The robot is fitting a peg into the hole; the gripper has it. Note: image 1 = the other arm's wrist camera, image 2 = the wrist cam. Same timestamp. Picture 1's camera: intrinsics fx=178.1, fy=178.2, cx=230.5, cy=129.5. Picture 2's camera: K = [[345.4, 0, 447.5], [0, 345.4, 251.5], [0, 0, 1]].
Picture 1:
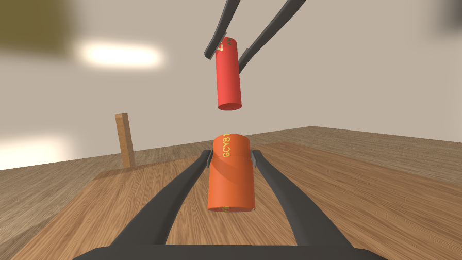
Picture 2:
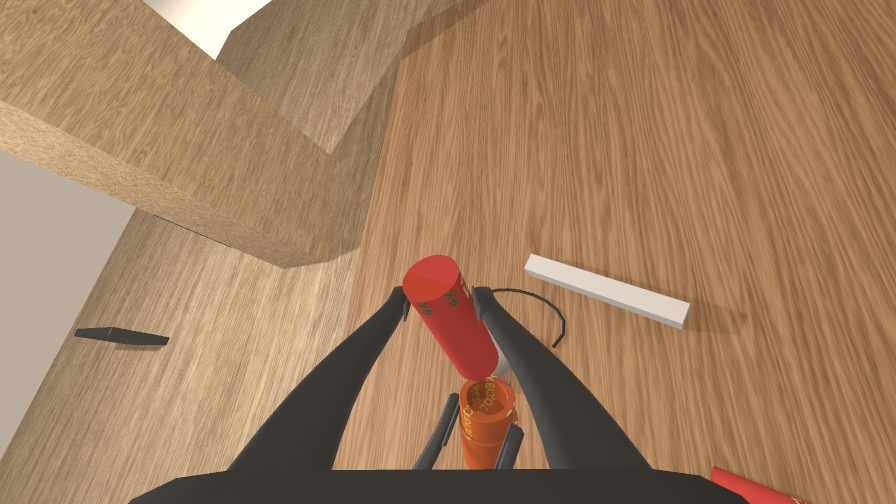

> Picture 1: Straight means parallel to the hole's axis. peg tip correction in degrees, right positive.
-4

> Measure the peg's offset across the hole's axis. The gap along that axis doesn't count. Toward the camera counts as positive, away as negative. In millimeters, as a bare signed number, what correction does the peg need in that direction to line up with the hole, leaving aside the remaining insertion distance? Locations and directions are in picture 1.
-5

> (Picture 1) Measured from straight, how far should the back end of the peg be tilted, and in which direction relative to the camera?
19°, away from the camera

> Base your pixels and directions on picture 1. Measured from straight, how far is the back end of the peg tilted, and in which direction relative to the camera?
19°, toward the camera

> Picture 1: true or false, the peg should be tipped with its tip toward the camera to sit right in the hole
true

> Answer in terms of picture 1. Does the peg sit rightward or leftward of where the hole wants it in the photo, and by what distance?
Leftward, 2 mm

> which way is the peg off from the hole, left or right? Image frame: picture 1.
left
